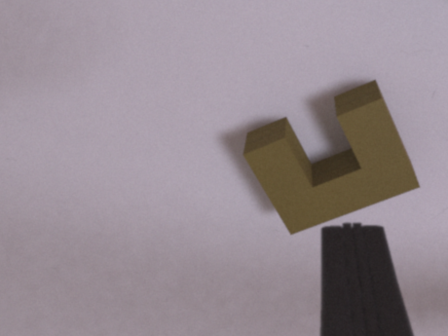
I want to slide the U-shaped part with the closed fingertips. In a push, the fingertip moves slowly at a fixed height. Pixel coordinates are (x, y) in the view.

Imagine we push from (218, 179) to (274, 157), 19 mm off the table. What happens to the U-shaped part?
It slides, and turns clockwise by about 10° (seen from above).

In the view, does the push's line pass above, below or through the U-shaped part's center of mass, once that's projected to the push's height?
Above it

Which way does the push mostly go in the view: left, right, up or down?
right
